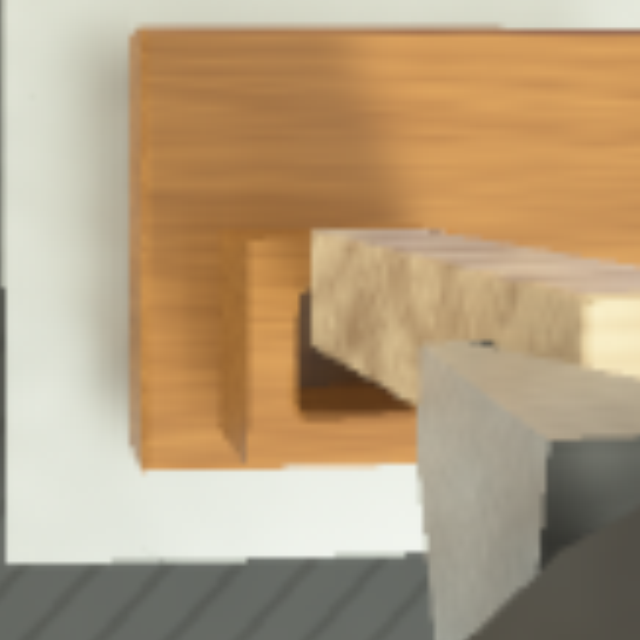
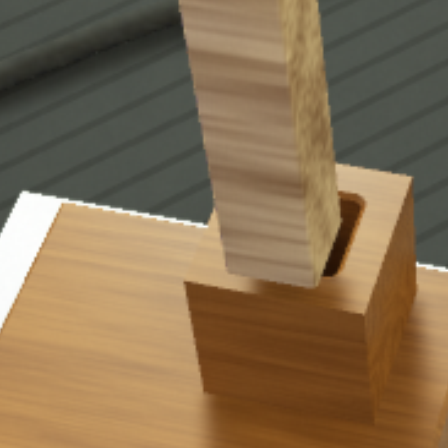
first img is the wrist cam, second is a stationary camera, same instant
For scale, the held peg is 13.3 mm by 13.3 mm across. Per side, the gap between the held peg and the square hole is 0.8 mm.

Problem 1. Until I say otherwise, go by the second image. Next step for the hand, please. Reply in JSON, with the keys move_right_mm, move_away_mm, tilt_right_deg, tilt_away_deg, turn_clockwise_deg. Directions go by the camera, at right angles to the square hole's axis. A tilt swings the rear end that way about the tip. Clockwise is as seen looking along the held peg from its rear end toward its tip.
{"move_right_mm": 2.5, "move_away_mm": 7.6, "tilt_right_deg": 1, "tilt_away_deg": 0, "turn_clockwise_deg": 0}

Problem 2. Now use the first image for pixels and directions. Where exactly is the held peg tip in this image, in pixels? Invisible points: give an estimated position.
(366, 287)

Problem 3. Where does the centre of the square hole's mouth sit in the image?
(360, 351)

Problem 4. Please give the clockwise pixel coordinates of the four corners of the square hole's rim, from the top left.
(299, 289), (422, 287), (420, 412), (298, 415)

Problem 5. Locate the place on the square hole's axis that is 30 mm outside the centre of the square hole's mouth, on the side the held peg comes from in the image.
(423, 387)

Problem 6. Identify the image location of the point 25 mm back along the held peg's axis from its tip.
(424, 307)

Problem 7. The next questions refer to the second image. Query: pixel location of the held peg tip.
(284, 247)

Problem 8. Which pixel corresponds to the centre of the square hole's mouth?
(300, 227)

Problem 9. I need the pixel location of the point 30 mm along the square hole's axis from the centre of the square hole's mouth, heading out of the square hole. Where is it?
(284, 82)

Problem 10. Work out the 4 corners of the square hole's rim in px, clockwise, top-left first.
(266, 181), (363, 199), (335, 275), (235, 256)

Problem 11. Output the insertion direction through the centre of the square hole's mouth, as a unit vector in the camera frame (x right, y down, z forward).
[0.01, 0.63, 0.77]

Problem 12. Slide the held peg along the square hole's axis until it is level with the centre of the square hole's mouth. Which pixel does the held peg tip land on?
(287, 269)

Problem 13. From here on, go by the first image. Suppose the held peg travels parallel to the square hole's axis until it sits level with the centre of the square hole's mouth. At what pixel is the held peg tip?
(358, 283)

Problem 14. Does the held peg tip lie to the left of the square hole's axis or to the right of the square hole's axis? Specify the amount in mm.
0 mm
